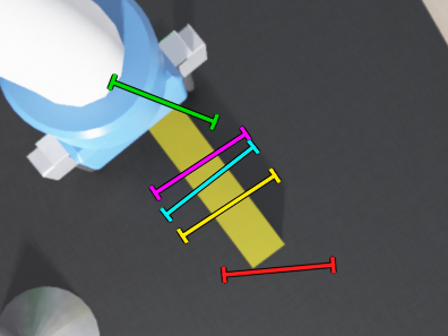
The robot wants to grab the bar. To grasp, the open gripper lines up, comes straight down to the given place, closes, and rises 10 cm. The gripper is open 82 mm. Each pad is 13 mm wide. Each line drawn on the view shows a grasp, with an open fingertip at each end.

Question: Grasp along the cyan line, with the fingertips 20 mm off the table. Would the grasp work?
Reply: Yes.
